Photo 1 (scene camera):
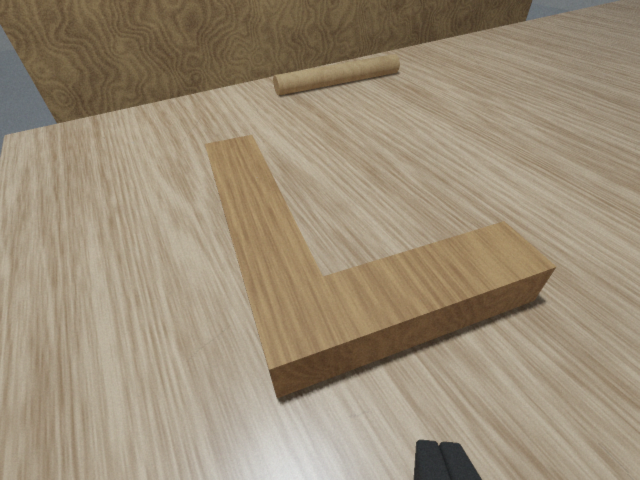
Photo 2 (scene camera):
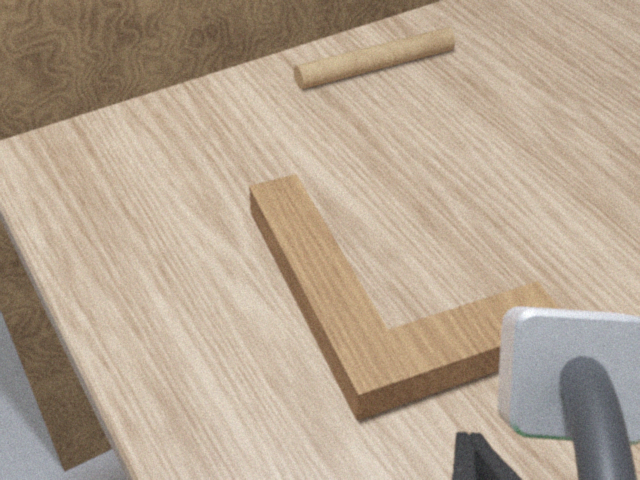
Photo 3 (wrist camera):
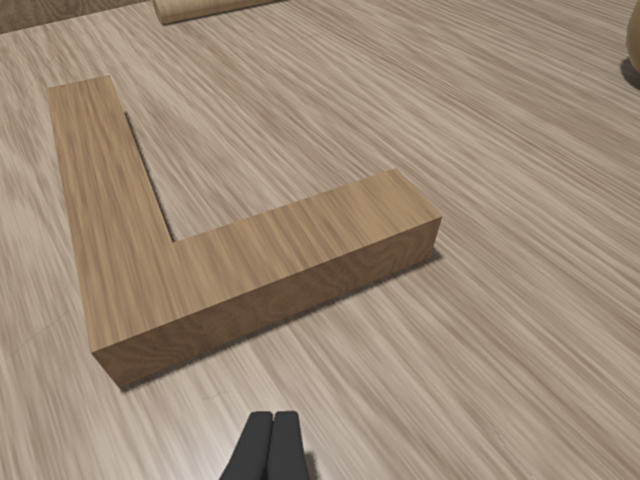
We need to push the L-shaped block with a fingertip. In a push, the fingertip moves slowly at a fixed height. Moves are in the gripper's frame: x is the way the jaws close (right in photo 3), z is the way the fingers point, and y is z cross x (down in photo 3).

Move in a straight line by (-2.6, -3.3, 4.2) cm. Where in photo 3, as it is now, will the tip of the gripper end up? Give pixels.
(203, 278)

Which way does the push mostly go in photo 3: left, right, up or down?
up

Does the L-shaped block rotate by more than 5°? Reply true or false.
false
